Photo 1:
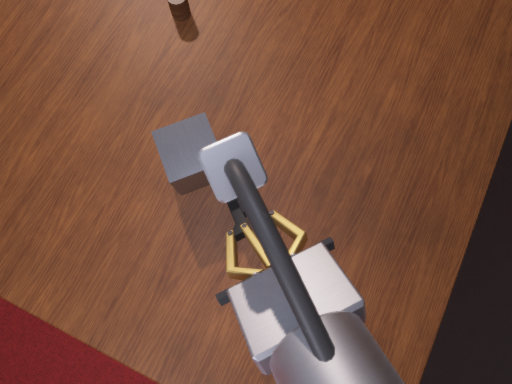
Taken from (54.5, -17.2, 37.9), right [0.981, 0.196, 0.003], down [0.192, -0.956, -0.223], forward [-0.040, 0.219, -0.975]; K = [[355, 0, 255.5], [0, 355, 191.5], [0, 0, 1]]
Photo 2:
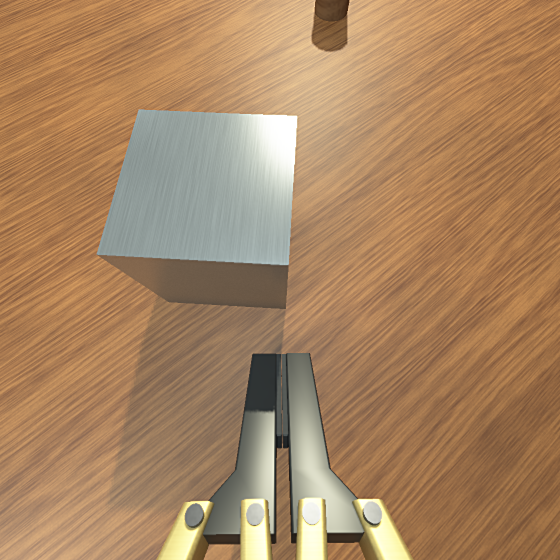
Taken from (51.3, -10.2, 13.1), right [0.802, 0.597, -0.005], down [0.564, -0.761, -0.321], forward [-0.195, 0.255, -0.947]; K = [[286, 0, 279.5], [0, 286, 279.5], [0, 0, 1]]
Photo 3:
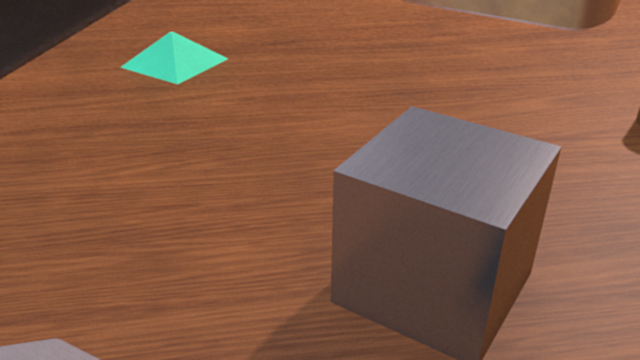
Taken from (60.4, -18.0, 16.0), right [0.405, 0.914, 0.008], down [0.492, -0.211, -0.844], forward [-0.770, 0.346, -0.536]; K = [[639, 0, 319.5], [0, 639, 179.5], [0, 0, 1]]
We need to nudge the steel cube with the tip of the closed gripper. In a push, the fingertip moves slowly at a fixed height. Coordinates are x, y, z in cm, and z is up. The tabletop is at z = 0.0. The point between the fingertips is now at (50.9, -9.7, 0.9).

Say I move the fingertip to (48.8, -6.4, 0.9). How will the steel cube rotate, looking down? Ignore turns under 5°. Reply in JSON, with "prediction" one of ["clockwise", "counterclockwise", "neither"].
{"prediction": "counterclockwise"}

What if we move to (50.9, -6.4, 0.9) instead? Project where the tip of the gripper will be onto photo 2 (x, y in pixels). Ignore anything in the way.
(325, 299)

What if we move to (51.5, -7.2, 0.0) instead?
(323, 324)
